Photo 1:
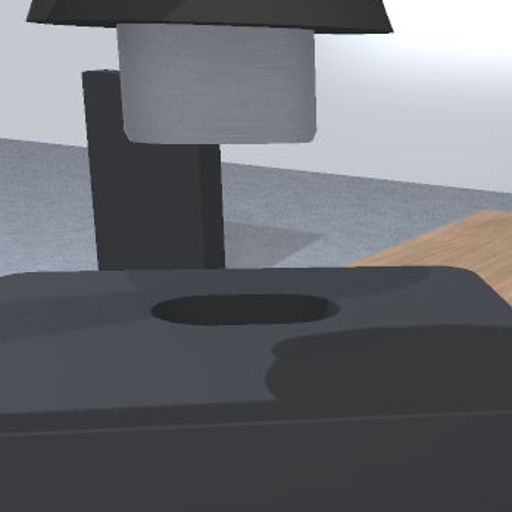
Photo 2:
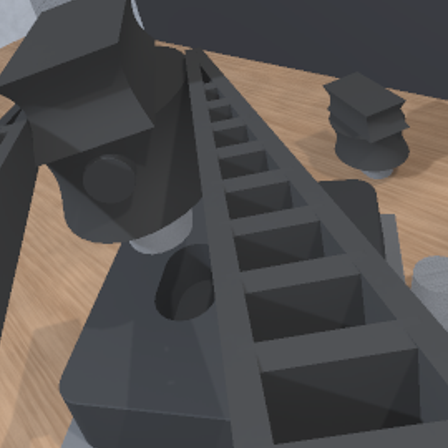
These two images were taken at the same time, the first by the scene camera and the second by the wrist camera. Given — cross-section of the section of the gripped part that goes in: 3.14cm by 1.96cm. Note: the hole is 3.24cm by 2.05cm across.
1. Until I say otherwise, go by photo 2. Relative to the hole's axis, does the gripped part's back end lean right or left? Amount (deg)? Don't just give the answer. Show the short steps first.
Tip at (162, 218)
50 mm back along its center line: (95, 75)
If it were straight, that would be at (108, 72)
The difference has a component of 13.0 px left
At about 3.78 px/mm, that's 13.0 / 3.78 = 3.4 mm
Its back end leans asin(3.4 / 50) = 4° that way, so its tip points right
Final answer: 4 degrees left

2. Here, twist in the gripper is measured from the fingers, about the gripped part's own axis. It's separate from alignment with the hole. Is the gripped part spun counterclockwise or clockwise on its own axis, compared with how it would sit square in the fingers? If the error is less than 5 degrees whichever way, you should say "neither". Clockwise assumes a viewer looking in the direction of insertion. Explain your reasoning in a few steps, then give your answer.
Across its tip, its midline runs from (133, 227) to (191, 209)
Square in the fingers, that would run from (133, 227) to (191, 209)
So it's rolled about 0°
Final answer: neither

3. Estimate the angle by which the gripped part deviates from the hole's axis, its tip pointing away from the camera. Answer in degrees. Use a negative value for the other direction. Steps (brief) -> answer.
If it were straight, the gripped part would be seen about 53° from end-on
It's seen about 55° from end-on
Its back end leans 55 - 53 = 2° away from the camera, so its tip points towards the camera
Final answer: -2

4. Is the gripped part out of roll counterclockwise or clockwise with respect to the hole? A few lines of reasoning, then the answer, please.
Across its tip, its midline runs from (133, 227) to (191, 209)
Matched to the hole, that would run from (135, 221) to (190, 215)
So it's rolled about 17° counterclockwise
Final answer: Counterclockwise

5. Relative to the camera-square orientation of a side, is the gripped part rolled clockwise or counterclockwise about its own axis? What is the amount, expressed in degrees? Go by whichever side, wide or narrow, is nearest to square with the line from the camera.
15 degrees clockwise

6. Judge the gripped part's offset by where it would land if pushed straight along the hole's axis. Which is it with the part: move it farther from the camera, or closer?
Move it farther from the camera, 2.3 mm.

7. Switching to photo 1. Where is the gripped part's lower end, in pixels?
(223, 140)

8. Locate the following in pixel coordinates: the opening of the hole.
(247, 308)

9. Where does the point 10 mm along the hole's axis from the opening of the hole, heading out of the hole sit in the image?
(244, 251)

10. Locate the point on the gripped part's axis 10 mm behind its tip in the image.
(220, 76)

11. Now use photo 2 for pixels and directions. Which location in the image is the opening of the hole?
(190, 279)

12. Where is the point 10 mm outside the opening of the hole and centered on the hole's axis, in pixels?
(181, 256)

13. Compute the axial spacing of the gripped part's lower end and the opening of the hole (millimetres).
28.1

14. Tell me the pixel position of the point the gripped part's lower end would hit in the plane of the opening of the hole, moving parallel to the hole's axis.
(187, 286)

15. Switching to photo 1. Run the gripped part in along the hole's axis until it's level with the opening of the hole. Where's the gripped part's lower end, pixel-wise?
(230, 308)
